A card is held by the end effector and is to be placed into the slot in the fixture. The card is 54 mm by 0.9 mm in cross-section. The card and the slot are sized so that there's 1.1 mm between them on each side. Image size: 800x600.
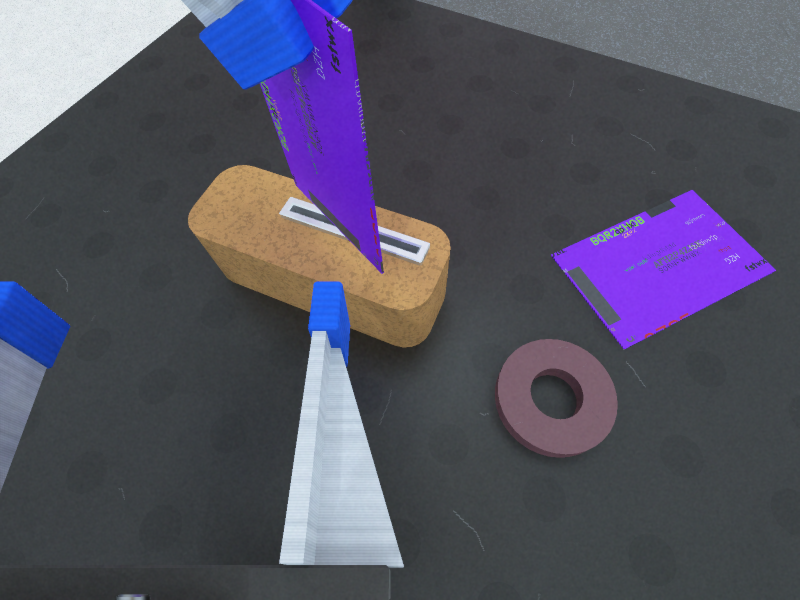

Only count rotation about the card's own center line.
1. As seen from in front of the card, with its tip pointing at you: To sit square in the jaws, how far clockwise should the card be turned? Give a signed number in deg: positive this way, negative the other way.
26.4
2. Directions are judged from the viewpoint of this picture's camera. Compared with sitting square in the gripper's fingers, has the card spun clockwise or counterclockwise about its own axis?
Clockwise
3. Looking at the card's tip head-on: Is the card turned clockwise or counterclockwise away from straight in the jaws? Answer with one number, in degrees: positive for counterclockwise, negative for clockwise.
26.4
